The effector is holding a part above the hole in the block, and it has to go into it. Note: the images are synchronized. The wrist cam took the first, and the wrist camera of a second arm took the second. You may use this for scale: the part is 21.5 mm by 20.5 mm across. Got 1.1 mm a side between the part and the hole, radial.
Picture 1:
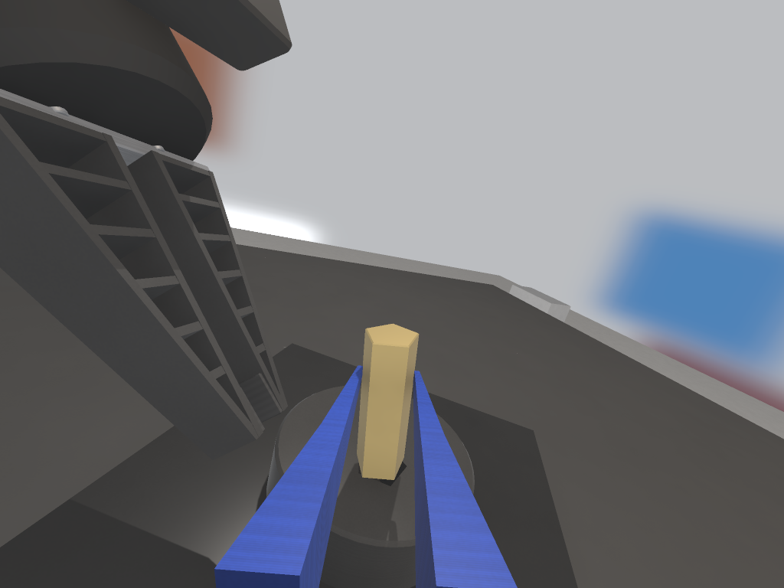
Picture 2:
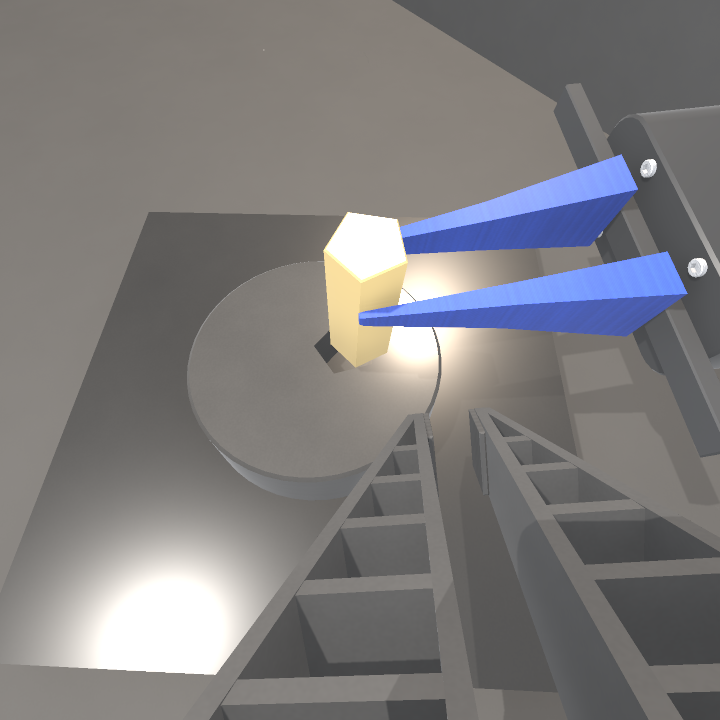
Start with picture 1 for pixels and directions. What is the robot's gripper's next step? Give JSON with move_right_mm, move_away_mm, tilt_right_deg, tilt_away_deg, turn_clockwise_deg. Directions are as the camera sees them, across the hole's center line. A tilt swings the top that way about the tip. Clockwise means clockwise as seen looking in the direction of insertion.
{"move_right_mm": 0.5, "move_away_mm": 5.6, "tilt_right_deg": 9, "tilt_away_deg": 2, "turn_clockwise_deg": 12}
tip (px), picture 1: (379, 462)
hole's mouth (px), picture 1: (380, 462)
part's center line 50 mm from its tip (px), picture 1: (389, 362)
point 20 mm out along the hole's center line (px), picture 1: (391, 427)
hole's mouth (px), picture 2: (346, 346)
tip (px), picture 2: (360, 340)
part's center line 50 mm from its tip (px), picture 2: (365, 269)
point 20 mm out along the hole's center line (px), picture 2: (343, 317)
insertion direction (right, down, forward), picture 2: [0.01, 0.50, 0.86]
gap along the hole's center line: 5 mm
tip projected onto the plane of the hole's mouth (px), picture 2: (360, 347)
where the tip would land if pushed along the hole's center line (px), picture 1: (376, 471)
